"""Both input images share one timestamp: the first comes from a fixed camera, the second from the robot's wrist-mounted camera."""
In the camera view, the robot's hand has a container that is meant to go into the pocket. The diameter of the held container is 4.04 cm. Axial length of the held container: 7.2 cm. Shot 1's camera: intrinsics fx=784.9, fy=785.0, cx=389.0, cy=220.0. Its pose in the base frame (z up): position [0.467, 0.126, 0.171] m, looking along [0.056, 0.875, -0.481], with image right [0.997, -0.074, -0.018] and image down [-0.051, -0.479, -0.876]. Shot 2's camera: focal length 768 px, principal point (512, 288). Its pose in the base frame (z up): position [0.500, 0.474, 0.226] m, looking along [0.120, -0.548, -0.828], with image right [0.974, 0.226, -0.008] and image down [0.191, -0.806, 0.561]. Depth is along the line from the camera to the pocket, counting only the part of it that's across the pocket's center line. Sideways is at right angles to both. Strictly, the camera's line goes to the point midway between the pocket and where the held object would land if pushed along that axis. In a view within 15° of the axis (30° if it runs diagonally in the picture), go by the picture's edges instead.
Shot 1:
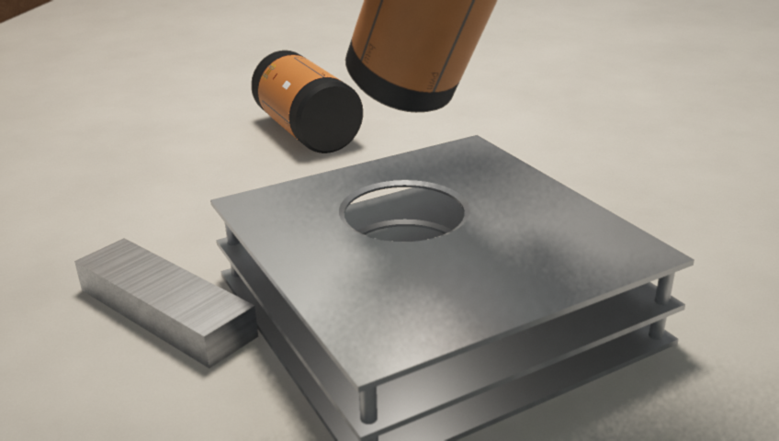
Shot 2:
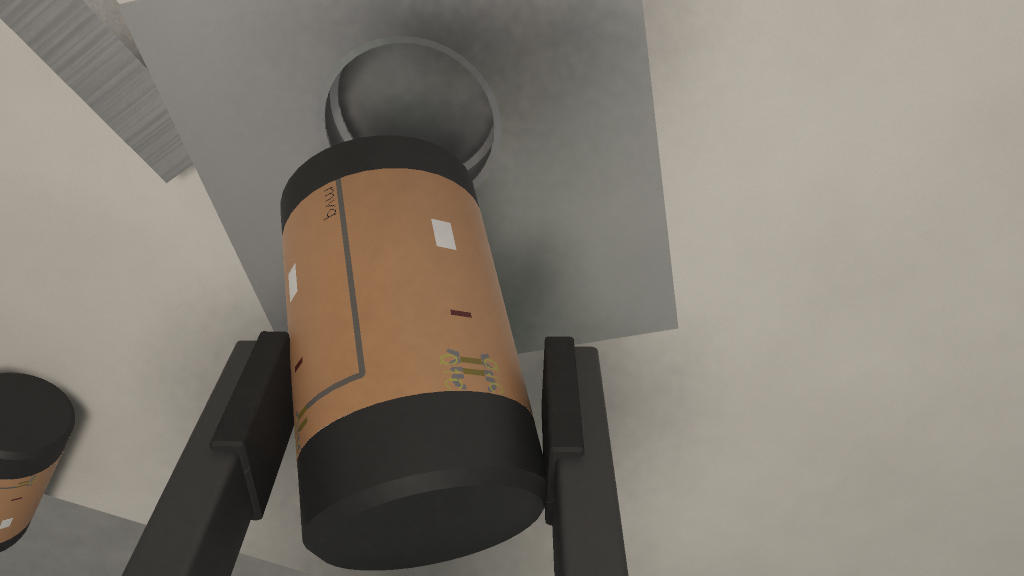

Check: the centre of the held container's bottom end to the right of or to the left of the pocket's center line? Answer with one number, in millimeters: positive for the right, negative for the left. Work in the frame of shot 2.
-1.8
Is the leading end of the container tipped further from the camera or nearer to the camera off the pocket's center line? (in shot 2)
nearer
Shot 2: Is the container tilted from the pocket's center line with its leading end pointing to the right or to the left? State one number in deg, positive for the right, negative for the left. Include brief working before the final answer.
Leading end at (379, 199)
50 mm back along its center line: (413, 410)
If it were straight, that would be at (331, 346)
The difference has a component of 101.1 px to the right
At about 6.04 px/mm, that's 101.1 / 6.04 = 16.7 mm
Its back end leans asin(16.7 / 50) = 20° that way, so its leading end points to the left
Final answer: -20
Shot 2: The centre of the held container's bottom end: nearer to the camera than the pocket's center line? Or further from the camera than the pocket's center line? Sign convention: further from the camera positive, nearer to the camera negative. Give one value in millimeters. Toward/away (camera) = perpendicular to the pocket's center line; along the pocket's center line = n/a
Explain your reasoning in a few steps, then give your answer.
Shot 2: leading end at (379, 199), pocket at (409, 129)
Shot 1: leading end at (398, 78), pocket at (404, 208)
Let g be the gap along the axis, d the offset away from shot 2's camera, and s the offset to the right in shot 2
s ≈ -1.8 mm
In shot 2 it looks 15.9 mm out along the axis: 0.4 g + 0.92 d + 0.01 s = 15.9
In shot 1 it looks 46.2 mm out along the axis: 0.88 g - 0.47 d - 0.02 s = 46.2
Solving: g = 50.1 mm, d = -4.5 mm
Final answer: -4.5
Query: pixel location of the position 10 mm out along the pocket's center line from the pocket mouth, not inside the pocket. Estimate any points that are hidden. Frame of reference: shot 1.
(404, 185)
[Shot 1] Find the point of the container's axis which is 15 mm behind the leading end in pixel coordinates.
(412, 44)
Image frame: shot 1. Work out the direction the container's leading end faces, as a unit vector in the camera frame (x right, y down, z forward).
[-0.30, 0.67, 0.68]
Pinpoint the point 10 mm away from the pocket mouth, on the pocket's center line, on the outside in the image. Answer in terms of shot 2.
(404, 144)
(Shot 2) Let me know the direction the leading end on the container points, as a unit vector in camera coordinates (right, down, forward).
[-0.22, -0.81, 0.55]
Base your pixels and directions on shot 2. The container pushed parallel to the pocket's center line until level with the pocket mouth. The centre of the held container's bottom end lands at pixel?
(407, 112)
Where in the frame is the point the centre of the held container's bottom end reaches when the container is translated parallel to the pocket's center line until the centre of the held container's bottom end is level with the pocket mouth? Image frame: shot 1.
(400, 203)
